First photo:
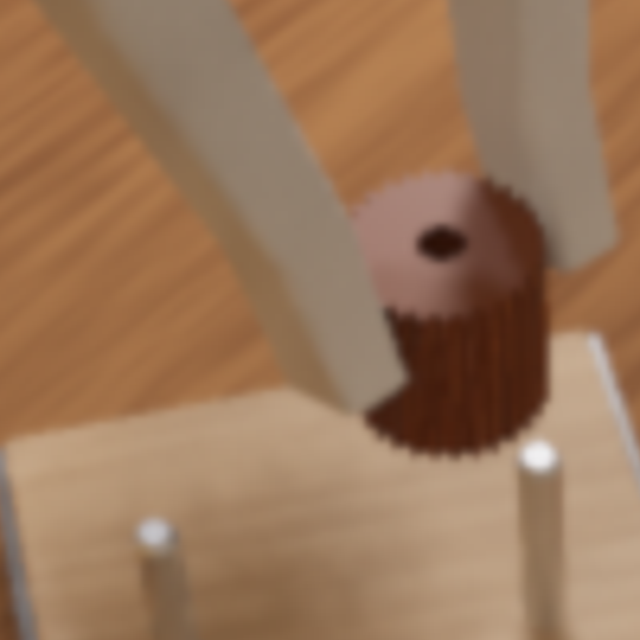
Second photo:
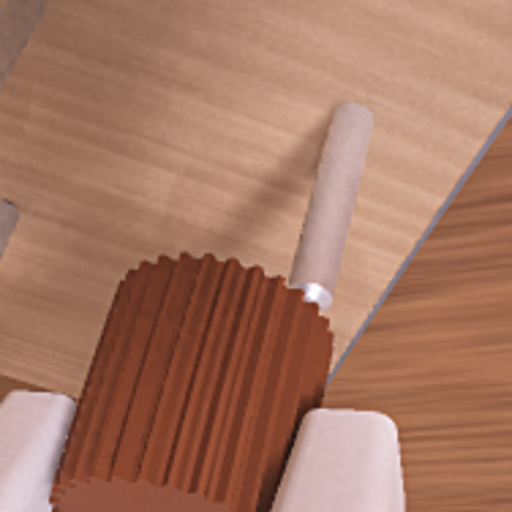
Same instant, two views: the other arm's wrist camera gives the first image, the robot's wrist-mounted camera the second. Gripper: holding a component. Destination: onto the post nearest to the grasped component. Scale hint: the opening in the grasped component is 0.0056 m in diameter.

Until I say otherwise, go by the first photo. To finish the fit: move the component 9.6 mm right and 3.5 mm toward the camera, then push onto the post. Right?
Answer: Yes. It's already straight, so go ahead.

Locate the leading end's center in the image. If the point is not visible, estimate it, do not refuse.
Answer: (452, 386)

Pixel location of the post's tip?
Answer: (538, 455)

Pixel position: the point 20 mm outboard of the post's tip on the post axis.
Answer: (533, 338)

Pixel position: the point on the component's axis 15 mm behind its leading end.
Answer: (445, 296)

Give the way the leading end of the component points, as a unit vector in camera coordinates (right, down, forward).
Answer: [-0.01, 0.60, 0.80]

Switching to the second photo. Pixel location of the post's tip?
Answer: (306, 305)

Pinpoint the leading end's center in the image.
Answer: (223, 323)

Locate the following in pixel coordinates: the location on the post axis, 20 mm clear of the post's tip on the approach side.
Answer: (271, 464)

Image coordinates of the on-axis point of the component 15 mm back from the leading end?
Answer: (188, 454)

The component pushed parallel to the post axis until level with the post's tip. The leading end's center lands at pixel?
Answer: (243, 255)

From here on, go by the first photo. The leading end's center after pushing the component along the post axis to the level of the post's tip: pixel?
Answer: (456, 437)
